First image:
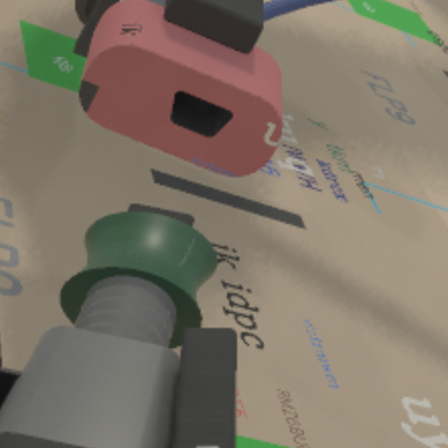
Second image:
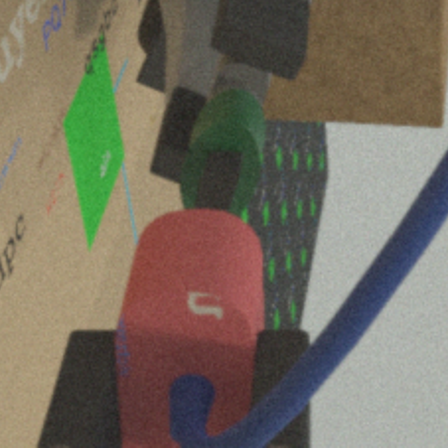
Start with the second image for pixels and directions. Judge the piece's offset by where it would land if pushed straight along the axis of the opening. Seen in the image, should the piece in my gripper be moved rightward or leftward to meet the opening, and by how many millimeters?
Rightward, 1.1 mm

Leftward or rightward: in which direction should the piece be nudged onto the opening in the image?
Rightward

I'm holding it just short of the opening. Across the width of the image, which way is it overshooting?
To the left.

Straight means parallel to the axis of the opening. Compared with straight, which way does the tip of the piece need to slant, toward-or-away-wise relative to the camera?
Away from the camera

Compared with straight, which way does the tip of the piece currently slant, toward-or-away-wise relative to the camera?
Toward the camera

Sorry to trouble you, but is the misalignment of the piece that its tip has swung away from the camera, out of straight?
No

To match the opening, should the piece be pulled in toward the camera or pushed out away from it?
Pulled in
